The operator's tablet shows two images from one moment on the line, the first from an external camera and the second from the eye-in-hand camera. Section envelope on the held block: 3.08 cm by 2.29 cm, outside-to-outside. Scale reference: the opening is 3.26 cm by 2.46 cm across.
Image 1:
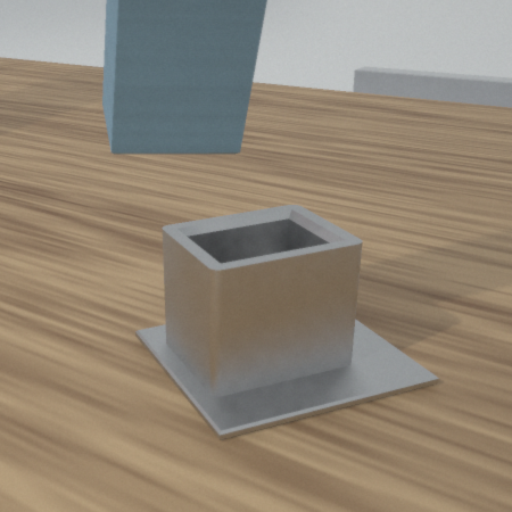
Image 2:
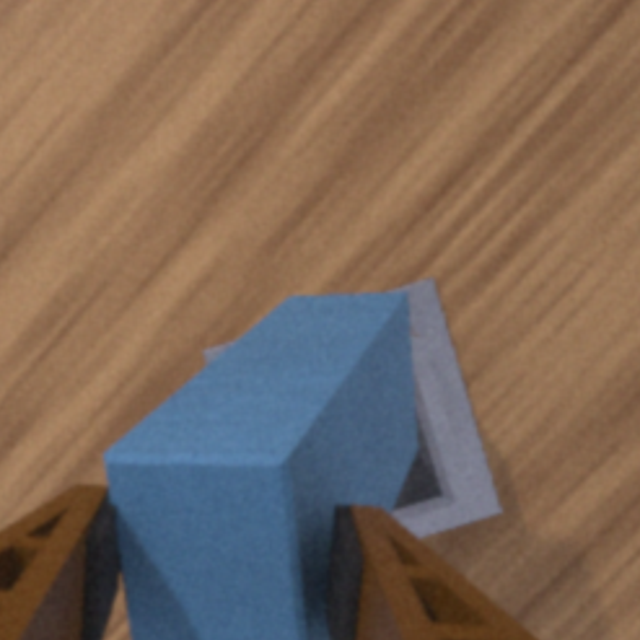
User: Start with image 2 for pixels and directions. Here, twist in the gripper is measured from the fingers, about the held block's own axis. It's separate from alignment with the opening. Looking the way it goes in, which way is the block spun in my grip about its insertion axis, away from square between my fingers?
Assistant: Counterclockwise

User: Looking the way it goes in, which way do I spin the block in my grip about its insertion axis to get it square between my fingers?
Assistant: Clockwise

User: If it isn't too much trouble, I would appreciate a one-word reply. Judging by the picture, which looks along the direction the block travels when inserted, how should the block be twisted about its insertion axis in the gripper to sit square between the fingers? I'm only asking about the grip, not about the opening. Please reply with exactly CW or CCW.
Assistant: CW

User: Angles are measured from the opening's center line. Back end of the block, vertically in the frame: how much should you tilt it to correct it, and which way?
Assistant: 6°, up

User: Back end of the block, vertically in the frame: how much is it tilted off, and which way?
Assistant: 6°, down

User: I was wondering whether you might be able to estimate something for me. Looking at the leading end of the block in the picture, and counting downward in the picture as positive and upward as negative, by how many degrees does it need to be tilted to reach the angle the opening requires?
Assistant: +6°

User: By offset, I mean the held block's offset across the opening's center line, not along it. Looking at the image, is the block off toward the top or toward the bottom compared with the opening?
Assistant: It's off toward the top of the image.

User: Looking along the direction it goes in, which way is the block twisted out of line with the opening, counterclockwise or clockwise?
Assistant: It's twisted 13° clockwise out of line.

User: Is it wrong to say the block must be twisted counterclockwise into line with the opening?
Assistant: No

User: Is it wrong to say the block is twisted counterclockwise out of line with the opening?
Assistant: Yes

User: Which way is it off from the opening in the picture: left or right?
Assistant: Left

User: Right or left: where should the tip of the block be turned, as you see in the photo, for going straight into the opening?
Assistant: left
